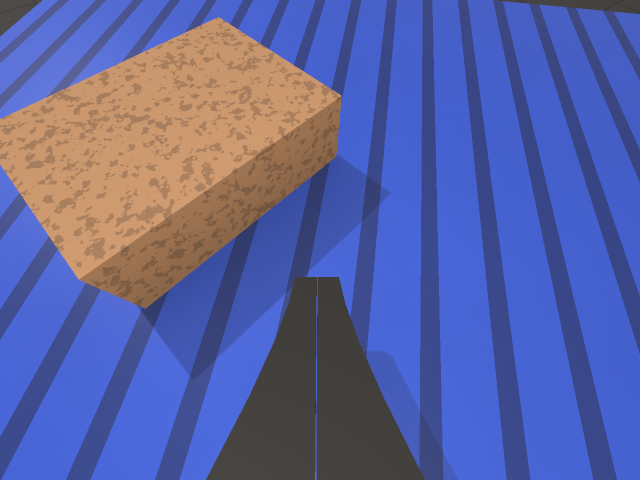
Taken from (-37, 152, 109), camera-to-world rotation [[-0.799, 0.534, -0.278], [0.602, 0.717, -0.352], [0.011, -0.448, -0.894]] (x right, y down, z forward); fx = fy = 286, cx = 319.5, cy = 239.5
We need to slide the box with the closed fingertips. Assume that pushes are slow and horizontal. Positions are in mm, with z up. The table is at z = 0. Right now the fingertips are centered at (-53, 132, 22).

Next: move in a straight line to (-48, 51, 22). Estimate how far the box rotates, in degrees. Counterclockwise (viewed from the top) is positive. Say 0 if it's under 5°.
0

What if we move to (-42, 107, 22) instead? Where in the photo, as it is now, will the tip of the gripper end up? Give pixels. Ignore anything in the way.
(247, 252)
